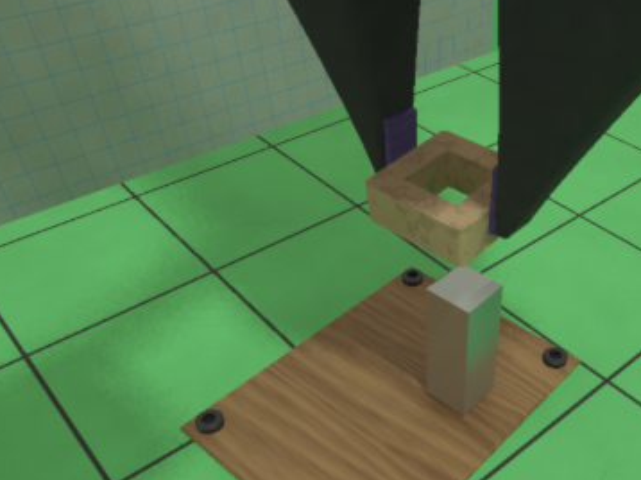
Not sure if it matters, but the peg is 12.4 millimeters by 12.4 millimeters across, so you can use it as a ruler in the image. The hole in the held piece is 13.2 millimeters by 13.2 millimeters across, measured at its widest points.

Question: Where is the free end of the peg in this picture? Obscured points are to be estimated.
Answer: x=464, y=280

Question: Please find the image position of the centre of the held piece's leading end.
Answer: x=452, y=213

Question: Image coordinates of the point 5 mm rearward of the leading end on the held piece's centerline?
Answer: x=452, y=193

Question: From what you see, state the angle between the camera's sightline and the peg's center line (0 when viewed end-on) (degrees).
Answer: 50.5 deg

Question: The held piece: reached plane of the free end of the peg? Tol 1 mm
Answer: no

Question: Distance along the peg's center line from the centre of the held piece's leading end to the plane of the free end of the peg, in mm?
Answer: 17.8 mm

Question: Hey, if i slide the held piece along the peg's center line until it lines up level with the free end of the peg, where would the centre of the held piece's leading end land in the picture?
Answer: x=451, y=281

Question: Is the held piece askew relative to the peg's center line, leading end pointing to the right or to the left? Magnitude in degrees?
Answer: right, 2.2 deg

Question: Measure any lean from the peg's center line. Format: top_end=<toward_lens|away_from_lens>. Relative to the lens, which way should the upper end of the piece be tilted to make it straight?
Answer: top_end=away_from_lens

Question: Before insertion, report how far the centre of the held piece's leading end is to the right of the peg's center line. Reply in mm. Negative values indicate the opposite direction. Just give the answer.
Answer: -3.0

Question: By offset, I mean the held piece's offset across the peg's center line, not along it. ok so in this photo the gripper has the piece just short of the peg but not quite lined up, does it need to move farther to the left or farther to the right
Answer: farther to the right
